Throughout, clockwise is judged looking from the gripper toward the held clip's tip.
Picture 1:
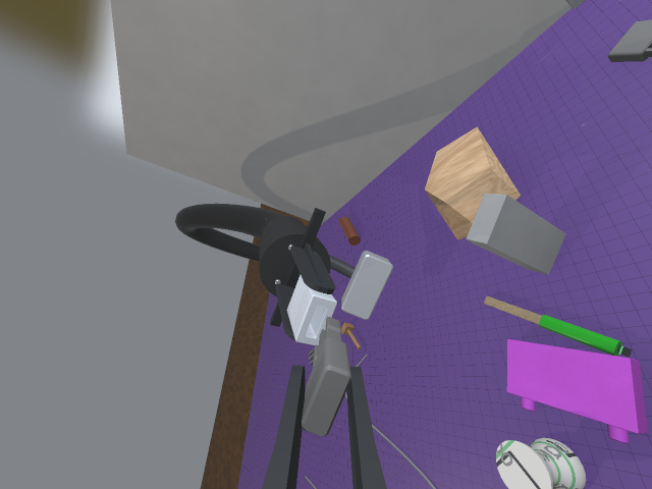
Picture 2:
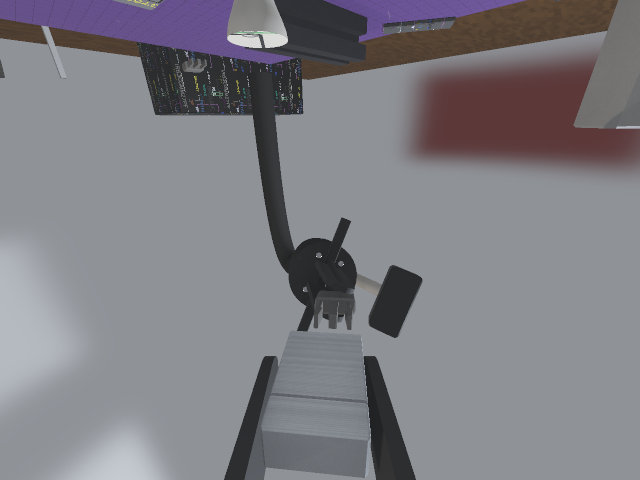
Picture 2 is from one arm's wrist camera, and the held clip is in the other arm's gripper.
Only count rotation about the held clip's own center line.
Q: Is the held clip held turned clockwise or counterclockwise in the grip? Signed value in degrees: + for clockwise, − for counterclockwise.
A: 20
